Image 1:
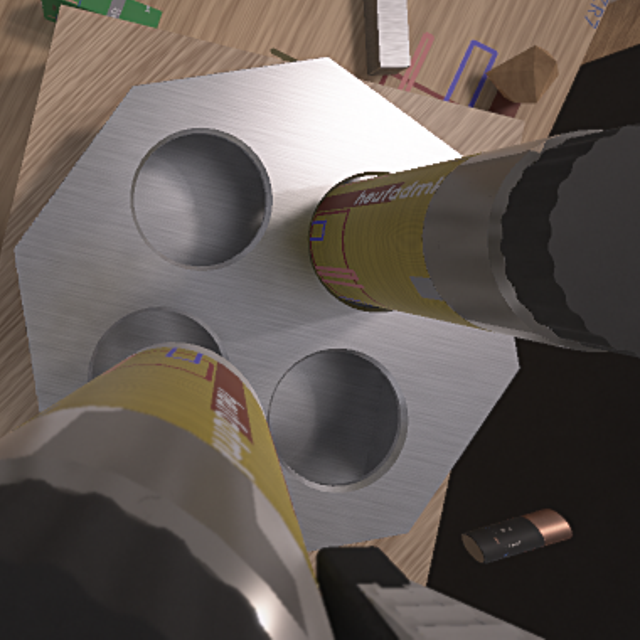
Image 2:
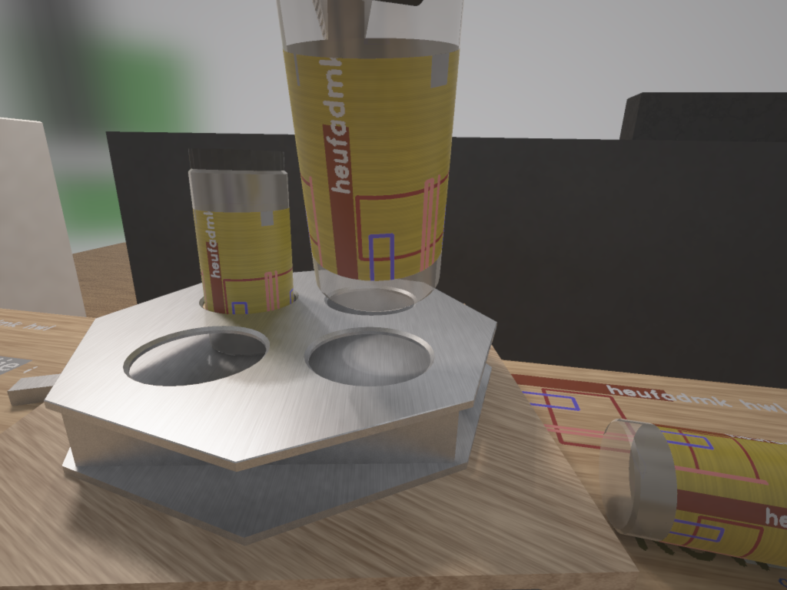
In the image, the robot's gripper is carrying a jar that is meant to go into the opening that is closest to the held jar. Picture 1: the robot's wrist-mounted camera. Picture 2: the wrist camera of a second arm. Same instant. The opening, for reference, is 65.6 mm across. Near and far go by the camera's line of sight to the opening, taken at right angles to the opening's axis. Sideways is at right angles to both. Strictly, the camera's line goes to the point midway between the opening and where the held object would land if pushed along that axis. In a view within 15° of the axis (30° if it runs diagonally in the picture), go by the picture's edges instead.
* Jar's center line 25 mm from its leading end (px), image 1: (170, 449)
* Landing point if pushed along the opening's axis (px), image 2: (376, 351)
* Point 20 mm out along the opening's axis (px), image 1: (167, 394)
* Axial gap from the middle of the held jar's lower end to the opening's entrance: 42.9 mm
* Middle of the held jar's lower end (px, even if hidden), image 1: (179, 425)
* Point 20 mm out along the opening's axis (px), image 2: (370, 317)
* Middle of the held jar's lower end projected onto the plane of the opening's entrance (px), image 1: (160, 387)
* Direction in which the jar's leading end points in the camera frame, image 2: [0.00, 0.79, 0.61]
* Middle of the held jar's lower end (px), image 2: (377, 275)
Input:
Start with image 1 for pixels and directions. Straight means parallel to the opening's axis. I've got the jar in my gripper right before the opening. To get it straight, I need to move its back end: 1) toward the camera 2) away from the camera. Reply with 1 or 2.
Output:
2
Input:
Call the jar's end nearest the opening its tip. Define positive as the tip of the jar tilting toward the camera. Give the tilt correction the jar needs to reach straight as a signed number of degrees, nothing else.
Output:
15
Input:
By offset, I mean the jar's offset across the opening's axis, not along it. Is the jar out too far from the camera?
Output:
Yes
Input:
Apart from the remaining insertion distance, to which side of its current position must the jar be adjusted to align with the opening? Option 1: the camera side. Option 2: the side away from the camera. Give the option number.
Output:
1
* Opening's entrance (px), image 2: (370, 352)
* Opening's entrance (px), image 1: (160, 379)
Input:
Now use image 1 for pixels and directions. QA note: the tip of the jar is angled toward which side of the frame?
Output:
Right
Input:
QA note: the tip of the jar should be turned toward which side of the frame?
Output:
Left
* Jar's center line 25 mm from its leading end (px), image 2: (376, 231)
